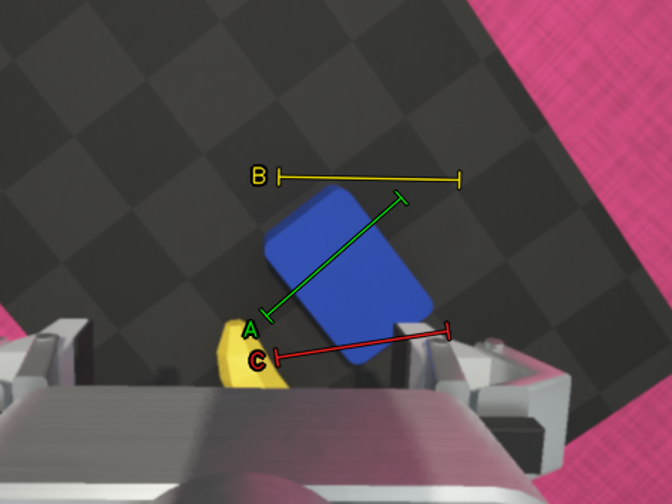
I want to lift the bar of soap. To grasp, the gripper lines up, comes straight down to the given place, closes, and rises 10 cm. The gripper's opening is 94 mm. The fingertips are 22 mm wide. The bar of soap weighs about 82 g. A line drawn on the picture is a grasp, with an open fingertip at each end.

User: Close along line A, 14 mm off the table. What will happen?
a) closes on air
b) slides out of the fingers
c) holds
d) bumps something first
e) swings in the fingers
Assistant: c
